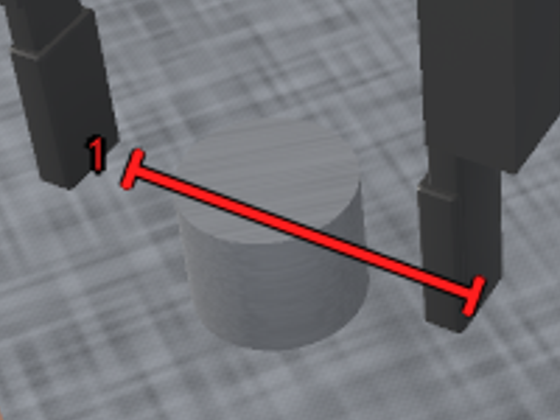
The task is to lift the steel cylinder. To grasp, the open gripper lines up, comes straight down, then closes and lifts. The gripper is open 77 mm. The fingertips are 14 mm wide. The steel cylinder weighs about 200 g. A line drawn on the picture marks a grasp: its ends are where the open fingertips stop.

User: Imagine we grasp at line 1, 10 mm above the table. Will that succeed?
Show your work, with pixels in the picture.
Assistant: Open fingertips: (132, 169) and (473, 295)
Way in: clear.
The fingers overlap it by 18 mm from their tips.
Width at the pads: 33 mm
Once gripped, the pads press on it head-on.
Weight: about 200 g
Center of mass: (273, 233), 6 mm horizontally from the middle of where it's gripped
The pads can hold that.
Answer: Yes.
